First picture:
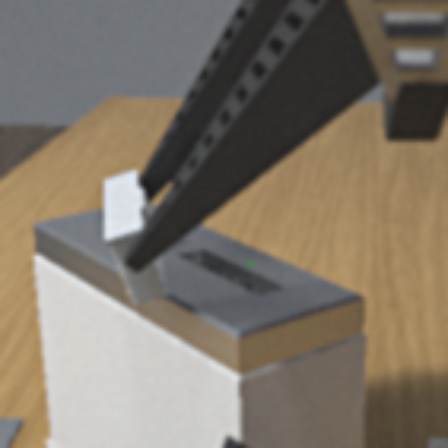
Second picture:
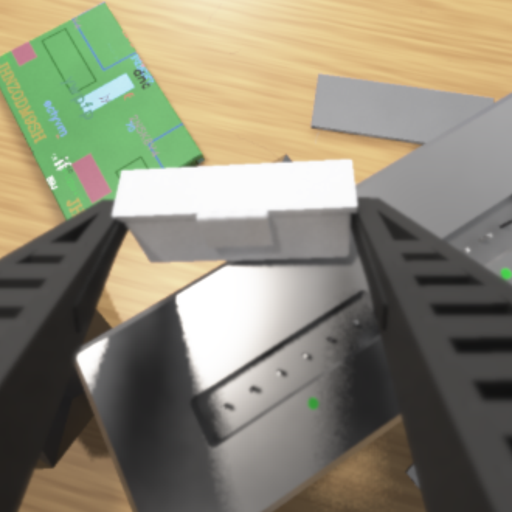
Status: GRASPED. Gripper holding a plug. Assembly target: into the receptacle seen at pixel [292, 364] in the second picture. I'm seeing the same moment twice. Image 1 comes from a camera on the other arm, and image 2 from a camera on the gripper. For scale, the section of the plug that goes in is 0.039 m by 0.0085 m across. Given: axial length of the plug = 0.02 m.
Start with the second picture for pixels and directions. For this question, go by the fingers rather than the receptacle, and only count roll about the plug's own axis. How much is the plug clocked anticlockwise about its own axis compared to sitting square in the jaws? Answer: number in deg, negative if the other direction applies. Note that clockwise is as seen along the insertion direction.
-1

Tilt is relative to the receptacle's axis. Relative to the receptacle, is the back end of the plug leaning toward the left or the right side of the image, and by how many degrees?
Toward the left side, 5 degrees

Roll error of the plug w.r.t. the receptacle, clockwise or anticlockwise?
clockwise

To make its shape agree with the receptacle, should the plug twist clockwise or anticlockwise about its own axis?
anticlockwise

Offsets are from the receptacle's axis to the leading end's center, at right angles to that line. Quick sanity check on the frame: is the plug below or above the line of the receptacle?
Above

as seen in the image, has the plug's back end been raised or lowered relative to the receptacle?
it's been raised.

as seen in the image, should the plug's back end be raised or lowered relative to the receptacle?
it should be lowered.
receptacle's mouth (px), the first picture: (229, 270)
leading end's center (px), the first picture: (147, 268)
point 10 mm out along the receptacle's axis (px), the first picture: (228, 237)
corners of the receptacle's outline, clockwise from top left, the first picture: (176, 255), (202, 248), (286, 287), (259, 295)
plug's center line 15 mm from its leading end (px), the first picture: (128, 219)
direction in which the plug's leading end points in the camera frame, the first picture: [0.26, 0.84, 0.47]
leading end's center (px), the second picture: (248, 240)
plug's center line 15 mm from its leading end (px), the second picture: (237, 202)
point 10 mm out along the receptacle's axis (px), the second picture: (294, 367)
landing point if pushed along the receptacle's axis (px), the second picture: (249, 244)
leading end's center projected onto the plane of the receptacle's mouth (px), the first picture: (148, 286)

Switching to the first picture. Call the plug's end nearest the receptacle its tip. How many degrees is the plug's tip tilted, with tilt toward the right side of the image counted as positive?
16°
